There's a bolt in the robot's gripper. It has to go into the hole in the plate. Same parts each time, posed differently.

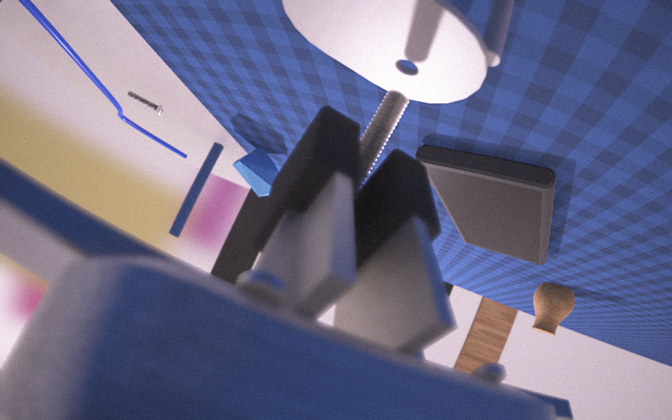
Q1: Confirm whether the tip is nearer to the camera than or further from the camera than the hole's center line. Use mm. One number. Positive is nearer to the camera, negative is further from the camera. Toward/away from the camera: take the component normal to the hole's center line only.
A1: -4.5
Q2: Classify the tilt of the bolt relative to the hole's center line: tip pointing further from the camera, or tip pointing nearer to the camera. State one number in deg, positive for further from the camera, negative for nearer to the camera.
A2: -4
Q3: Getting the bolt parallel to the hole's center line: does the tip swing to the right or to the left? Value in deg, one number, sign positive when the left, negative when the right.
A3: 5
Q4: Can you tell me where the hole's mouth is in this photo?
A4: [406, 67]
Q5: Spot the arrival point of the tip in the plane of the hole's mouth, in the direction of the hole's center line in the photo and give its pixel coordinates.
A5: [406, 78]

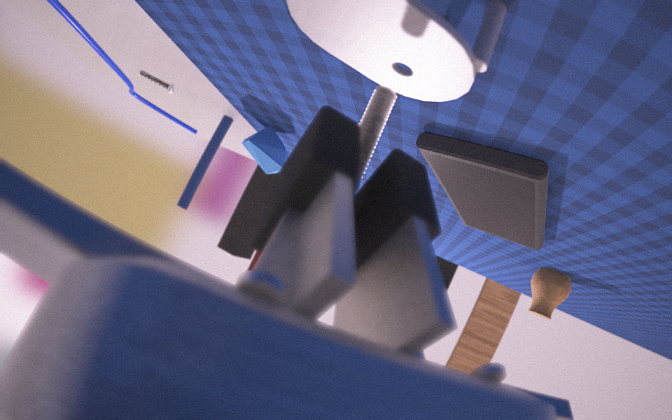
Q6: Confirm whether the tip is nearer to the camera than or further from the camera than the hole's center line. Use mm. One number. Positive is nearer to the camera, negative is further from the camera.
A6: 1.4
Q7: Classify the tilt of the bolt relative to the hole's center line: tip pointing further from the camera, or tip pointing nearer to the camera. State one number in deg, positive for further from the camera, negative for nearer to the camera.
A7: 4
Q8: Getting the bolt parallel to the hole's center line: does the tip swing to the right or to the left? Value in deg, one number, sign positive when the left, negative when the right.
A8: -2
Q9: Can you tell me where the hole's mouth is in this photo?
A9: [402, 69]
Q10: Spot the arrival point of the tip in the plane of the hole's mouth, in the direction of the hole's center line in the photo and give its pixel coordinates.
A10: [399, 65]

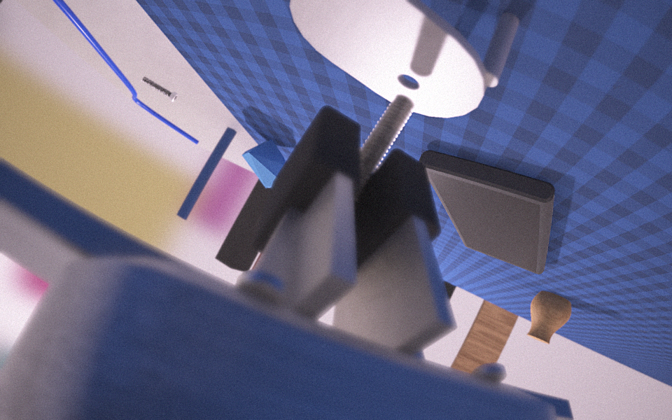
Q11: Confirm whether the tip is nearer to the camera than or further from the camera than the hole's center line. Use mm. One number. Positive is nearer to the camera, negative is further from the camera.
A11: -0.9
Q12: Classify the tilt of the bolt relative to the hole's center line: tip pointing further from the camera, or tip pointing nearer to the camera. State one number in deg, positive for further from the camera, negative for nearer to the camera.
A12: -2
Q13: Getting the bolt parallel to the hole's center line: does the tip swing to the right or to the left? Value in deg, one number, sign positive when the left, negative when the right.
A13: 5
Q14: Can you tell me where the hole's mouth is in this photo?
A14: [408, 82]
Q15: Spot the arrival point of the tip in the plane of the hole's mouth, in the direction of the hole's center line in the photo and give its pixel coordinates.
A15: [413, 86]

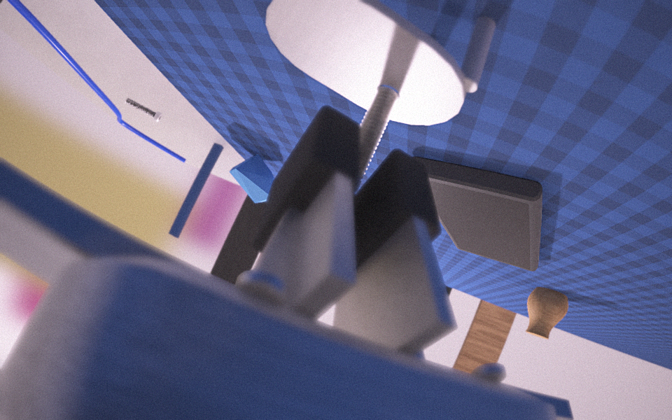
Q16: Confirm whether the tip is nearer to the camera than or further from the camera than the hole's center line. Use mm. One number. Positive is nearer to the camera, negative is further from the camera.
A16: 0.0
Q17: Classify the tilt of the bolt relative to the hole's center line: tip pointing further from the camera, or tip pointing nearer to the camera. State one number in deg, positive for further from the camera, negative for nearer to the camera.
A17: 0
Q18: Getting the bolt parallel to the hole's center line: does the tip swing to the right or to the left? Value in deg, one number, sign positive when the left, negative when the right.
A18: 0
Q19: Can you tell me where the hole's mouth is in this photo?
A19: [388, 92]
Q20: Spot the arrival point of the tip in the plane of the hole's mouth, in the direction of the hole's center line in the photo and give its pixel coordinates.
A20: [388, 92]

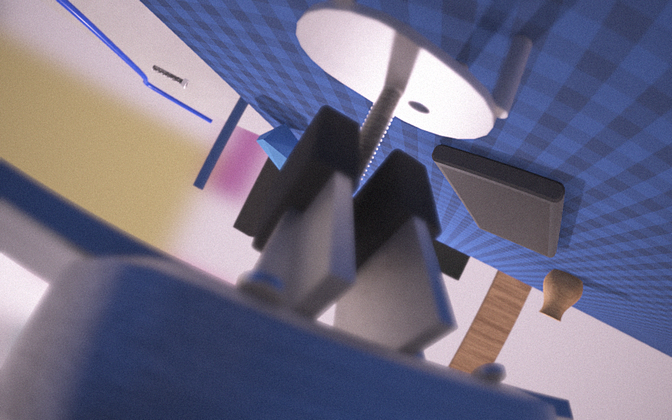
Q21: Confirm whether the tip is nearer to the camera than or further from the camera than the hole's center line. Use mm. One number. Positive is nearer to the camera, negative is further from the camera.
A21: 3.0
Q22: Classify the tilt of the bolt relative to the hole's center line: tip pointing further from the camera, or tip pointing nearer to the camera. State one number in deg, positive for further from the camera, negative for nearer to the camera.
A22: 0
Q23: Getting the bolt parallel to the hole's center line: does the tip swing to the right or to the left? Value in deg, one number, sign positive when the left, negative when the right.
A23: 0
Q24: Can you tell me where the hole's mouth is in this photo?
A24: [418, 107]
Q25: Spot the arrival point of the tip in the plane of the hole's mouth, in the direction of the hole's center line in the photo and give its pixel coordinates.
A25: [393, 89]

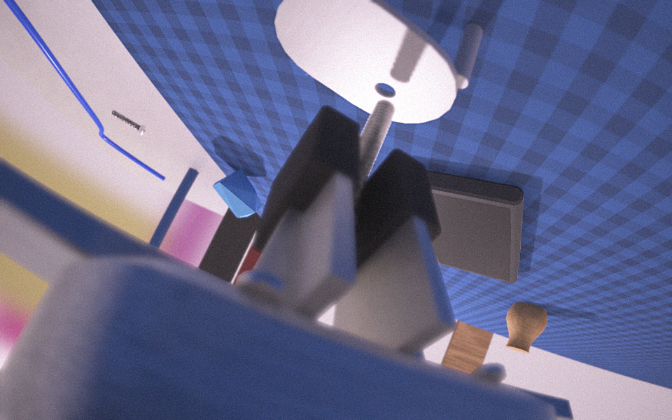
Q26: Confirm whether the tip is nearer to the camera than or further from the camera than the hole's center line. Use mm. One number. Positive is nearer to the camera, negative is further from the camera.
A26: -0.5
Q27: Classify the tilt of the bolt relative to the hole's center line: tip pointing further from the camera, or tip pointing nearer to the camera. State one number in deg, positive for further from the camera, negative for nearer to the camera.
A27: 9
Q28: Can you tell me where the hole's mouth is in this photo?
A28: [385, 90]
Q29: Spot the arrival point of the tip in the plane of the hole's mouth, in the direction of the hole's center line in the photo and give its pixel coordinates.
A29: [391, 94]

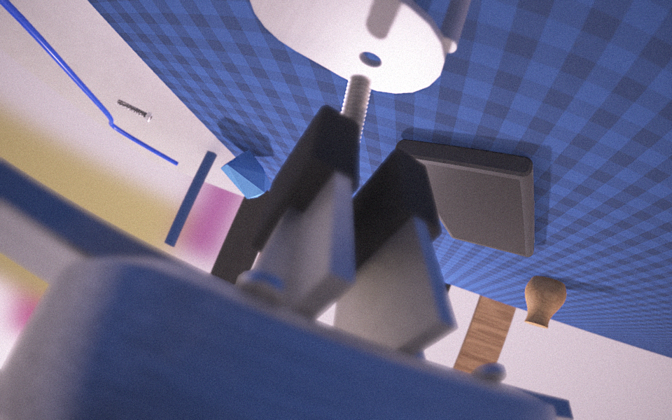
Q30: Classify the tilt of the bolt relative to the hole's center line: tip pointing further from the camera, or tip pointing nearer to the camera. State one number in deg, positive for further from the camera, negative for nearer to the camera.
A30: -2
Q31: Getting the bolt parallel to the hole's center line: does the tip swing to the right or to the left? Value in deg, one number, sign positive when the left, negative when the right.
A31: -11
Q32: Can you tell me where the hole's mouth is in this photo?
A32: [370, 59]
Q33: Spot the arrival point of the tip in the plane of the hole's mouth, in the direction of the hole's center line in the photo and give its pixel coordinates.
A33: [370, 59]

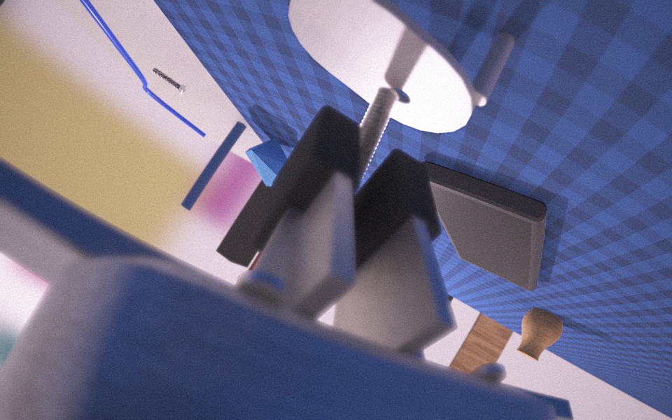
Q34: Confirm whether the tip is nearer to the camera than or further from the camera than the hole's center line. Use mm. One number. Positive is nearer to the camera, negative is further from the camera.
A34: 0.8
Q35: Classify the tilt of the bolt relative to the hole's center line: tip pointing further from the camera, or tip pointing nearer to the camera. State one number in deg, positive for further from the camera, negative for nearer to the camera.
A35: 2
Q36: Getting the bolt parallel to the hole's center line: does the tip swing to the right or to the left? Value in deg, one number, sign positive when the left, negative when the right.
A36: -8
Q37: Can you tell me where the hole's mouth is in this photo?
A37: [400, 96]
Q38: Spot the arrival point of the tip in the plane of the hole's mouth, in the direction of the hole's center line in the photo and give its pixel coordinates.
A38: [391, 88]
